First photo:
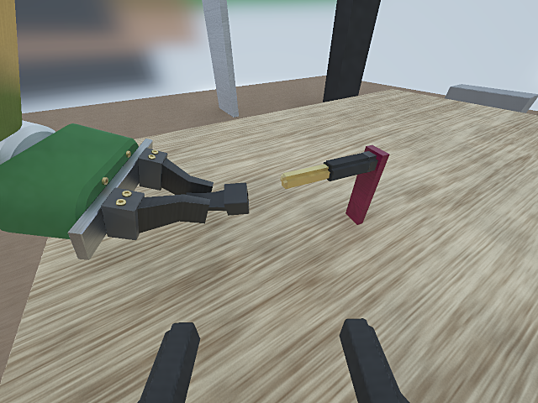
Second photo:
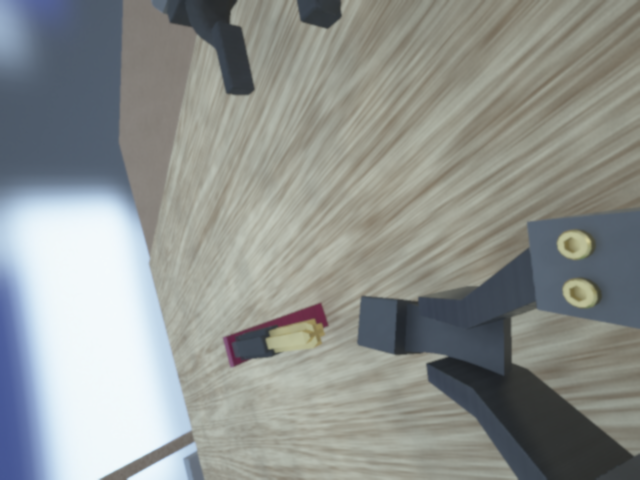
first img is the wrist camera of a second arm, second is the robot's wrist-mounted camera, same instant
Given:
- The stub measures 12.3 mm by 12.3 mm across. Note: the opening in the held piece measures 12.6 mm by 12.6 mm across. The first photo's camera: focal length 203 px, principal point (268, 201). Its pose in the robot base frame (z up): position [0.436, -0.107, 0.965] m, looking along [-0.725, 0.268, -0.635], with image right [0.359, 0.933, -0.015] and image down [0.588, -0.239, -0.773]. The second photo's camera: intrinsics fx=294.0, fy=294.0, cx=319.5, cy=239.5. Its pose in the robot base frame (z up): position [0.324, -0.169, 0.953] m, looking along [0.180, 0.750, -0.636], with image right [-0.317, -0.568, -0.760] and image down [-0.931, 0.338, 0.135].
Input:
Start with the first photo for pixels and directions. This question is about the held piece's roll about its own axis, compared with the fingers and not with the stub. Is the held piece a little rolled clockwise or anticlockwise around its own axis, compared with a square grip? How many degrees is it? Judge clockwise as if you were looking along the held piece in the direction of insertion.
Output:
17° clockwise
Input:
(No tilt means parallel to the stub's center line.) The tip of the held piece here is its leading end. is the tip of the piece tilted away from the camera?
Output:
no
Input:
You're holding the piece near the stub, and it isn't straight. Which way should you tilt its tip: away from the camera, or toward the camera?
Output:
away
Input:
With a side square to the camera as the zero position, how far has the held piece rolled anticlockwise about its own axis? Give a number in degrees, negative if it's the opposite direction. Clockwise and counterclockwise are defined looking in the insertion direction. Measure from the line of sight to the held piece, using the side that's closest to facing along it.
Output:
33
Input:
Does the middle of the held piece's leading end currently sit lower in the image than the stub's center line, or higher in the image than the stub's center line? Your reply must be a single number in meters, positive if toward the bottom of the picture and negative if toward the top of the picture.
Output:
0.0067
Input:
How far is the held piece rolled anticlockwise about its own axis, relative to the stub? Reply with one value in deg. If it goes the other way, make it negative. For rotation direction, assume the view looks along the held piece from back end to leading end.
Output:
-19
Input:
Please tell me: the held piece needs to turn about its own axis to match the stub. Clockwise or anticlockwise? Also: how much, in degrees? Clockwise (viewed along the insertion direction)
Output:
19° anticlockwise
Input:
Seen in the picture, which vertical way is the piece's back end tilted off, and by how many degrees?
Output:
Up, 9°
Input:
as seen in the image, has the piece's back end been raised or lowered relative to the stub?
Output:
it's been raised.
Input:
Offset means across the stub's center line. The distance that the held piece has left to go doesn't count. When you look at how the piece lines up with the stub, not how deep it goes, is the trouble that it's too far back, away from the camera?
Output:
Yes
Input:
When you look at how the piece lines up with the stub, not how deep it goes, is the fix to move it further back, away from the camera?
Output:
No
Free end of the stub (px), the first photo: (282, 181)
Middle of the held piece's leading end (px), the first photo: (247, 198)
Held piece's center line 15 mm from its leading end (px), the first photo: (229, 199)
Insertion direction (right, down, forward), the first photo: [0.93, -0.24, 0.27]
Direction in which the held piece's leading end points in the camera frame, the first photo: [1.00, -0.08, 0.05]
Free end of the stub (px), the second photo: (316, 332)
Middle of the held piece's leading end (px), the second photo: (374, 320)
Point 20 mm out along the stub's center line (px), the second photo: (342, 328)
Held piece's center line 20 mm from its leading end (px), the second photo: (416, 327)
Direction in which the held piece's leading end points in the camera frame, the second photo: [-0.65, 0.08, 0.76]
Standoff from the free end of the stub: 0.0301 m
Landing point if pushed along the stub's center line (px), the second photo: (331, 328)
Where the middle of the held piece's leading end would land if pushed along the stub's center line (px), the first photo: (281, 190)
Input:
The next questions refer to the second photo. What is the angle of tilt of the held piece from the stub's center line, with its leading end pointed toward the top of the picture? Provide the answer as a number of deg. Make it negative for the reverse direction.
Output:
15
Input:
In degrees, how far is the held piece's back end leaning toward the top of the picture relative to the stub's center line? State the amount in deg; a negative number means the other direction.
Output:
-15
